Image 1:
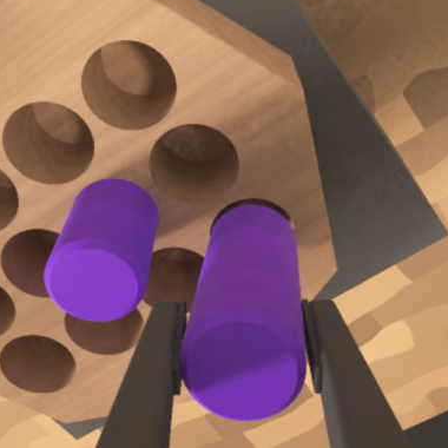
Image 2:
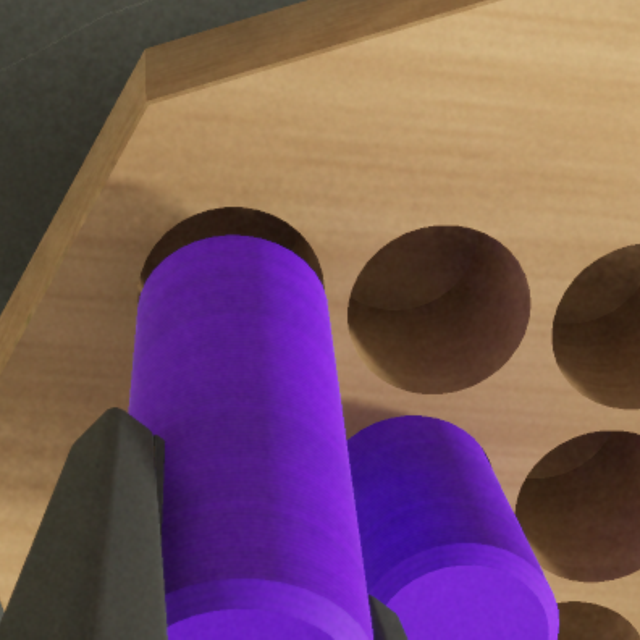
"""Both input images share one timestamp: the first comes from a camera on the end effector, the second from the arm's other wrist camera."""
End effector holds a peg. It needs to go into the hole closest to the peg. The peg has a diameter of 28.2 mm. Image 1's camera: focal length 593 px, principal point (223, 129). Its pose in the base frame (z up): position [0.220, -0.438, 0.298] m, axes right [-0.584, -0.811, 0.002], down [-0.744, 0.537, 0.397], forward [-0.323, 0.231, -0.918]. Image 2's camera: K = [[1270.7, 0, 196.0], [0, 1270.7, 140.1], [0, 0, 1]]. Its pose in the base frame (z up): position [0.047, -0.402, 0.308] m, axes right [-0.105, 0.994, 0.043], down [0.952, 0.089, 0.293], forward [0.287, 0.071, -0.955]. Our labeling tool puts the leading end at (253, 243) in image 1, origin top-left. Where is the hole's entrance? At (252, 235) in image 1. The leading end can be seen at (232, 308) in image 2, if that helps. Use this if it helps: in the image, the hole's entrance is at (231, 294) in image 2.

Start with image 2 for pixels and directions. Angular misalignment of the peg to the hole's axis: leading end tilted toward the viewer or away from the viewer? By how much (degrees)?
Toward, 10 deg

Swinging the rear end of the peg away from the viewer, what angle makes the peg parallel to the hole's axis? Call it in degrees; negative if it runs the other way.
-10
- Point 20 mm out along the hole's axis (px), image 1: (255, 272)
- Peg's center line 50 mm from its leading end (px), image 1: (245, 327)
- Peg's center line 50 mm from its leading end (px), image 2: (238, 563)
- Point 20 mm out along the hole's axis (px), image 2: (241, 354)
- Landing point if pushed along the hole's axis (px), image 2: (230, 295)
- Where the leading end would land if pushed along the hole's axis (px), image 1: (252, 235)

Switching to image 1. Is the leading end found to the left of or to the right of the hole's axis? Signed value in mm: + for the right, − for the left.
0.1
